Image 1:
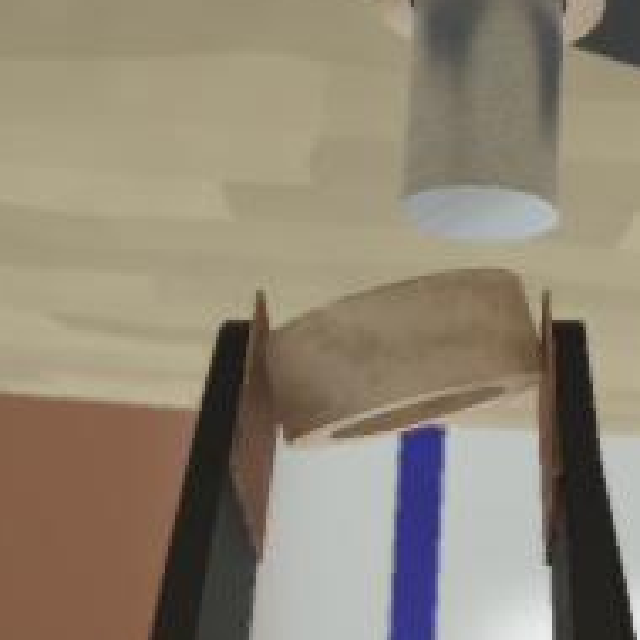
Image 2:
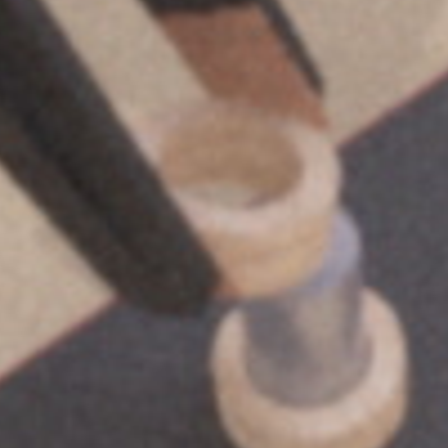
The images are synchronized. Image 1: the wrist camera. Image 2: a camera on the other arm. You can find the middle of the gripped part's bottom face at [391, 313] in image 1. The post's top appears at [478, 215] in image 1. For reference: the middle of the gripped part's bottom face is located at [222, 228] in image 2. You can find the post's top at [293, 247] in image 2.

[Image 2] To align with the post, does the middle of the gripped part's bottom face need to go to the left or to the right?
Right

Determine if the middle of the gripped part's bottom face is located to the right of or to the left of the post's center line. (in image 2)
Left

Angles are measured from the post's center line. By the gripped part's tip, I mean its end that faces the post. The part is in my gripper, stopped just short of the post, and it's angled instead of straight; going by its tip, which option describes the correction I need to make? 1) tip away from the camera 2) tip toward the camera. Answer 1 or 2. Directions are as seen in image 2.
1

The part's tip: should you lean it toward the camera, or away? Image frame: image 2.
away

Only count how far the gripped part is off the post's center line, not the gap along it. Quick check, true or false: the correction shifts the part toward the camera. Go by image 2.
False

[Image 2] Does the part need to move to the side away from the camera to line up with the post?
Yes

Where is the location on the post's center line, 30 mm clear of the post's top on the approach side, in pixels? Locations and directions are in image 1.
[465, 488]

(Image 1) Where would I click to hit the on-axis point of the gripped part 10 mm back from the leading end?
[416, 407]

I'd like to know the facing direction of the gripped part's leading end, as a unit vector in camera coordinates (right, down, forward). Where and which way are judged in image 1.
[-0.27, -0.94, 0.19]

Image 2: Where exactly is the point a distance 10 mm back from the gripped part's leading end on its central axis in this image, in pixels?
[230, 167]

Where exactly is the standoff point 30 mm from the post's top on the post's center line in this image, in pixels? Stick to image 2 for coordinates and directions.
[275, 108]

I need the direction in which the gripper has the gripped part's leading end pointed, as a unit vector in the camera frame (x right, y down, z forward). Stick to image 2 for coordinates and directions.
[-0.16, 0.80, 0.57]

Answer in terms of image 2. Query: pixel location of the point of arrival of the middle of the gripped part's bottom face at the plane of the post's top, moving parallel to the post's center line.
[232, 285]

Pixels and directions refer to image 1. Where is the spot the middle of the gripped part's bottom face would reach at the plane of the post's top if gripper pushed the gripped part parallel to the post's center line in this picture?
[399, 195]

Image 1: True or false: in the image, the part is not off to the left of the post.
False

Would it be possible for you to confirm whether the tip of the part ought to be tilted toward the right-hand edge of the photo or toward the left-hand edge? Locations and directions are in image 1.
It ought to be tilted toward the right-hand edge.

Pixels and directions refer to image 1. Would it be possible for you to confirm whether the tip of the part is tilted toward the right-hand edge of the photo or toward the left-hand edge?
It is tilted toward the left-hand edge.
